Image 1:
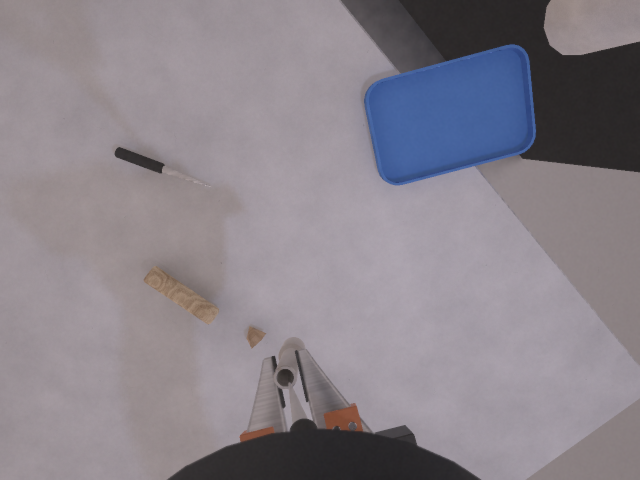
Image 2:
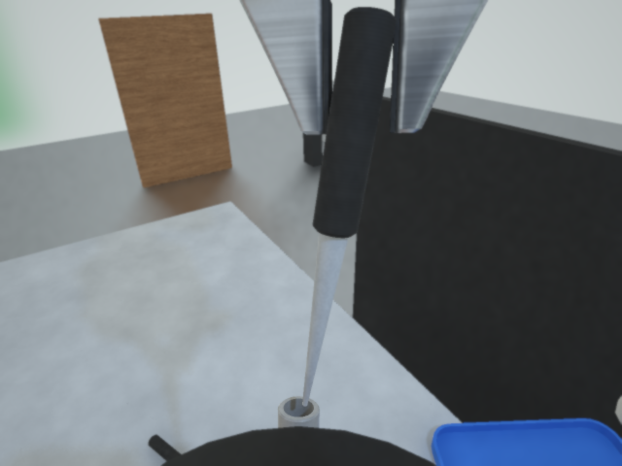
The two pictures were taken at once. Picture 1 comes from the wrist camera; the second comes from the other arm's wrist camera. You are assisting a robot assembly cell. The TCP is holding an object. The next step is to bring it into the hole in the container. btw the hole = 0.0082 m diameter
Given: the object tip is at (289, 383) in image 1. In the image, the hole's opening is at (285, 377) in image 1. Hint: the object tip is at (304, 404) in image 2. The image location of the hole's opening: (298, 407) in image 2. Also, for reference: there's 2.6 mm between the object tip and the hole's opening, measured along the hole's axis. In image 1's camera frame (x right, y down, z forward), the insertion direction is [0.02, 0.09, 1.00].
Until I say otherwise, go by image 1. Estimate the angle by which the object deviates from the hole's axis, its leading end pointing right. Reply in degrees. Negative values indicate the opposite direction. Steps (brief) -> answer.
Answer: Leading end at (289, 383)
30 mm back along its center line: (297, 410)
If it were straight, that would be at (284, 403)
The difference has a component of 12.4 px right
At about 2.56 px/mm, that's 12.4 / 2.56 = 4.8 mm
Its tail end leans asin(4.8 / 30) = 9° that way, so its leading end points left
=> -9
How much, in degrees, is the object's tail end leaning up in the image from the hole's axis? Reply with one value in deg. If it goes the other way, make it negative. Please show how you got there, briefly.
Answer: Leading end at (289, 383)
30 mm back along its center line: (297, 410)
If it were straight, that would be at (284, 403)
The difference has a component of 7.3 px down in the image
At about 2.65 px/mm, that's 7.3 / 2.65 = 2.8 mm
Its tail end leans asin(2.8 / 30) = 5° that way, so its leading end points up in the image
=> -5
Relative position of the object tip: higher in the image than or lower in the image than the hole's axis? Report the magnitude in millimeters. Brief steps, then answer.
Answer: Leading end at (289, 383), hole at (285, 377)
Gap along the axis ≈ 2.6 mm
Pushed straight in, it lands at (289, 382)
Its miss has a component of 4.6 px down in the image
Scale that way ≈ 2.18 px/mm
Offset = 4.6 / 2.18 = 2.1 mm
=> lower, 2.1 mm
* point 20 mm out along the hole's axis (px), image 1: (281, 389)
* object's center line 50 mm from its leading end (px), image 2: (336, 220)
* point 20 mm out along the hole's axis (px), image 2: (298, 337)
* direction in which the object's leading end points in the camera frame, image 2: [-0.13, 0.95, 0.29]
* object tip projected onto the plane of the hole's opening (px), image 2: (304, 413)
